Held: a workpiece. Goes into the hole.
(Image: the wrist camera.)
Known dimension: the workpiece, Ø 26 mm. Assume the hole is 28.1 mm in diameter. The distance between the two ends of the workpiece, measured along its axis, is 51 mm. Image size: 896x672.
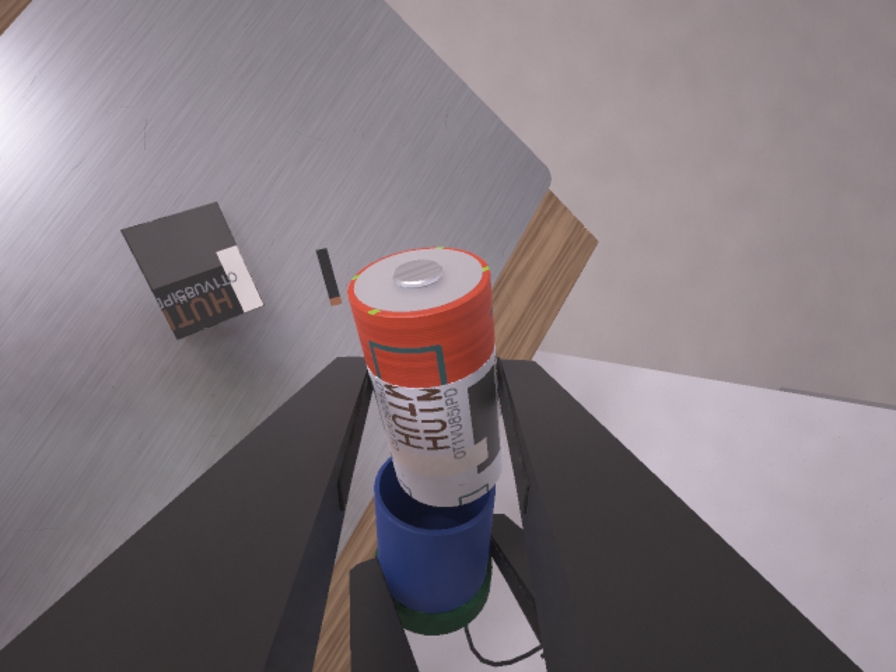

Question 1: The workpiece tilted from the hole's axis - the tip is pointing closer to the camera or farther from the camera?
farther
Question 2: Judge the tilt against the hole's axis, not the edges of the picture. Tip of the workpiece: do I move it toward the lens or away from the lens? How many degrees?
Toward the lens, 6°
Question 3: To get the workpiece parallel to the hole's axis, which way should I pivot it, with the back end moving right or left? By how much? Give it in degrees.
right, 8 deg
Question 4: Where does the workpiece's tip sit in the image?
[449, 460]
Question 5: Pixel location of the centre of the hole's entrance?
[435, 482]
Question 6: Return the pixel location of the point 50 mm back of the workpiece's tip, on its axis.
[418, 276]
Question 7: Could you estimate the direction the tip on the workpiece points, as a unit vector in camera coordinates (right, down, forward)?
[0.12, 0.82, 0.56]
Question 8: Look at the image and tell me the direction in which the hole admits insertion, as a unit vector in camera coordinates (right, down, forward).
[-0.02, 0.88, 0.48]
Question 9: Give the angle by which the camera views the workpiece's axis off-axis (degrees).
41 deg
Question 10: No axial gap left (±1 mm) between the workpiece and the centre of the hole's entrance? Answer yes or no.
no
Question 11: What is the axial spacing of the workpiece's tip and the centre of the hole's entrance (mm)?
9.0 mm
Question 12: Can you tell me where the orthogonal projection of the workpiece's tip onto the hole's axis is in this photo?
[435, 456]
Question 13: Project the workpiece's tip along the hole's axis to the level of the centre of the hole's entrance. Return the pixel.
[448, 487]
